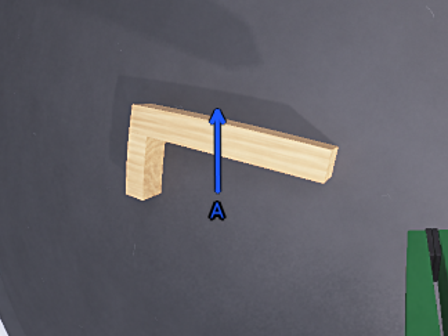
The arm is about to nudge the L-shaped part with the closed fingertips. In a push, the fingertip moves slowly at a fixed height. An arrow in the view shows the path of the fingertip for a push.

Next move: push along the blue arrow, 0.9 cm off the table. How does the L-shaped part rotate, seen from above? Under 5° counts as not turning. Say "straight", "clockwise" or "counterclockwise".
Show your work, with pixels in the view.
The push goes from [217, 191] to [217, 111].
In the view, it goes mostly up.
The center of mass is at [200, 143].
The push's line passes right of the center of mass.
Pushing up, right of the center of mass, turns it counterclockwise.
Answer: counterclockwise
